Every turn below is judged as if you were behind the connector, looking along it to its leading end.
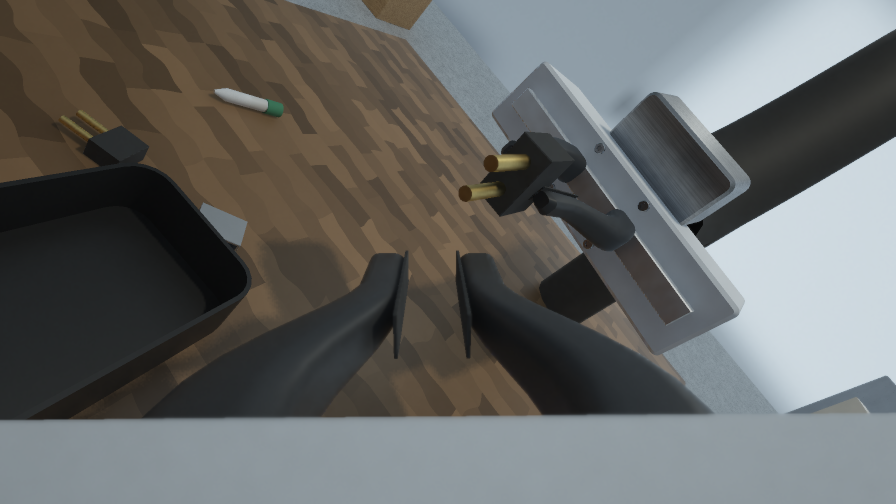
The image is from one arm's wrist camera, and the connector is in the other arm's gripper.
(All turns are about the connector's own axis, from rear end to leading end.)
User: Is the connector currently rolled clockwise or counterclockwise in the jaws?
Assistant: Clockwise
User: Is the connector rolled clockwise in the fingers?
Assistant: Yes
